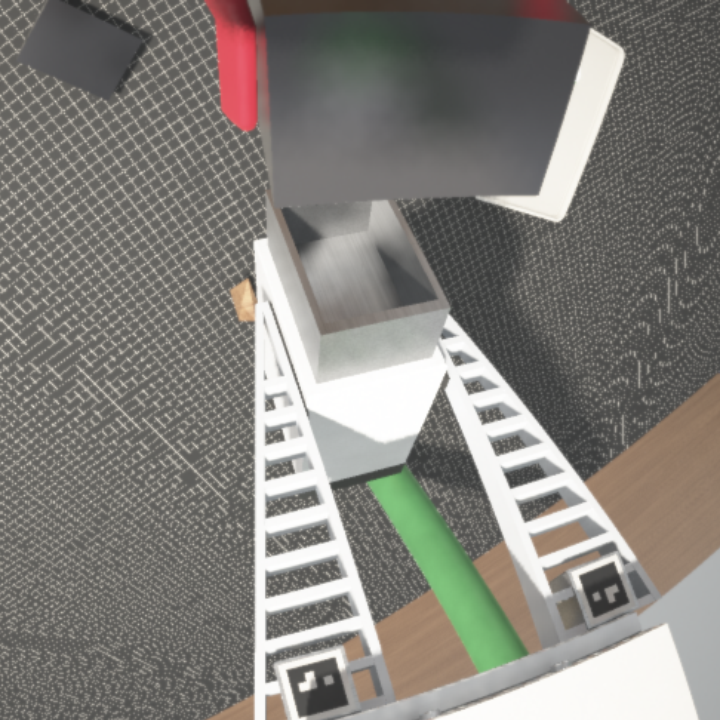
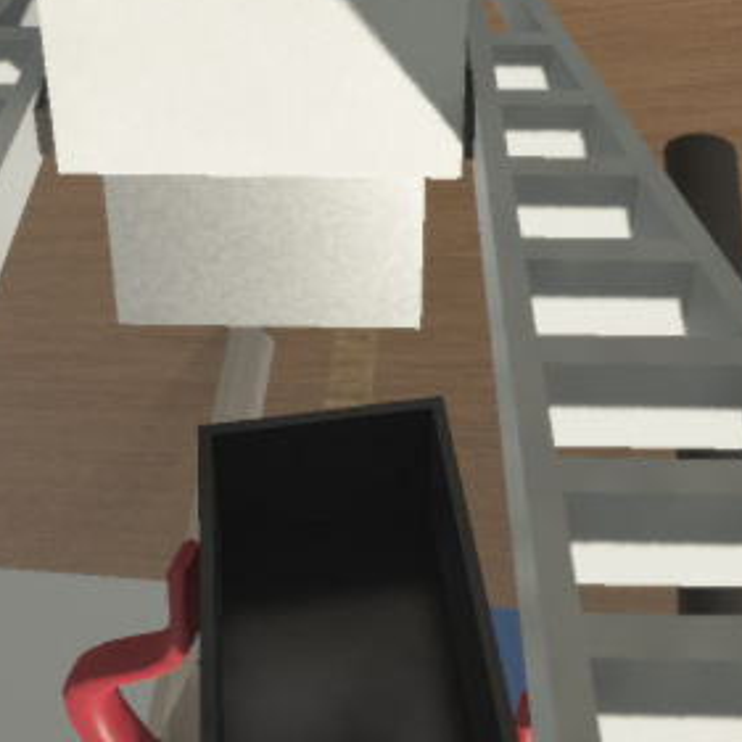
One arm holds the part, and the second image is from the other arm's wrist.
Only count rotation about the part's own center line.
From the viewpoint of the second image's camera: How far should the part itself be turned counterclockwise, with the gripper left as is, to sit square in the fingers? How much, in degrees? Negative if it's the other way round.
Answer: -30
